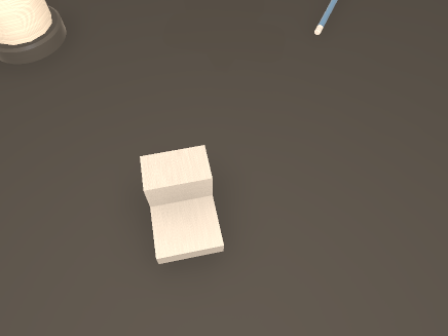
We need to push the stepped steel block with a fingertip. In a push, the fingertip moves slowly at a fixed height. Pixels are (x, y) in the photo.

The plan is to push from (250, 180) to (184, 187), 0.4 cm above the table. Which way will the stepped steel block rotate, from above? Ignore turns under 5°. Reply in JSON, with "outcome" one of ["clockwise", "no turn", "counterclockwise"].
{"outcome": "counterclockwise"}
